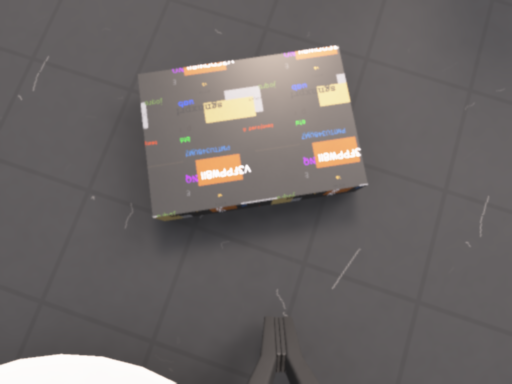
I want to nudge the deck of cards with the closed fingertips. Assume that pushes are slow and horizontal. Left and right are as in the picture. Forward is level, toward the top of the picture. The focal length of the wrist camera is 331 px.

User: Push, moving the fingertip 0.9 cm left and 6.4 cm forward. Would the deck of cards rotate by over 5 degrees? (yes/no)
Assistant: no
